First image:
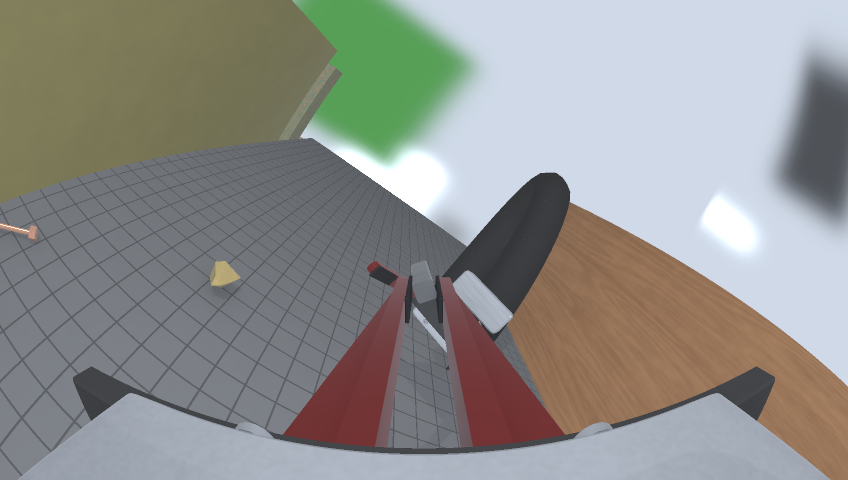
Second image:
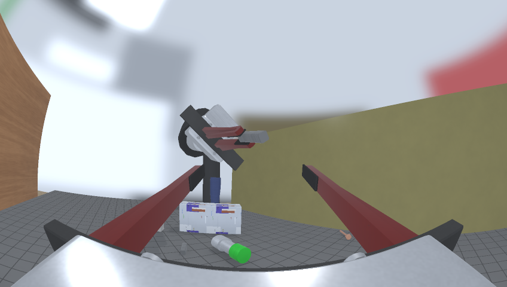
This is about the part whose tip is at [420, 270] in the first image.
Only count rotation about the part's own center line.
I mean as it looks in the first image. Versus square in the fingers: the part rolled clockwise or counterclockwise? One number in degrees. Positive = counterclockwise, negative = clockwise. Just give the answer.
19
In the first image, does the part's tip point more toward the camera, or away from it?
Away
